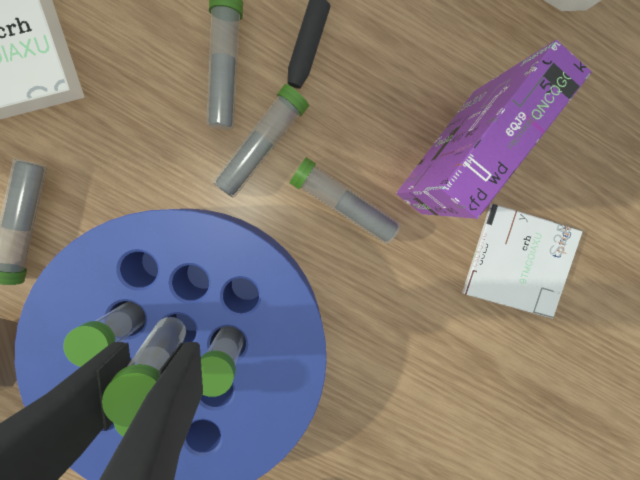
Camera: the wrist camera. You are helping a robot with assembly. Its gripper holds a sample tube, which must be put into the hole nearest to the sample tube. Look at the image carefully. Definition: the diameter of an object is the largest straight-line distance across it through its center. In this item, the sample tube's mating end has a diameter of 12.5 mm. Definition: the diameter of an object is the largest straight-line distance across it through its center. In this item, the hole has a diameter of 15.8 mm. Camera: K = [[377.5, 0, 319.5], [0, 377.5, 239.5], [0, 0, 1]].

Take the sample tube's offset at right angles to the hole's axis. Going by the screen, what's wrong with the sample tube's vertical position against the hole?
It's high
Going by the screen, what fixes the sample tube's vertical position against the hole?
Bring it lower
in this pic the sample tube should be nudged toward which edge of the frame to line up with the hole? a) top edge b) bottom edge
b
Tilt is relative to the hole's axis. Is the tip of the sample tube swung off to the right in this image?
No.
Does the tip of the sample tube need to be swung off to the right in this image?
Yes.
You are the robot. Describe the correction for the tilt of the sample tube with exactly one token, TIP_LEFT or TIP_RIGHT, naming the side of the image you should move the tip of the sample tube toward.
TIP_RIGHT
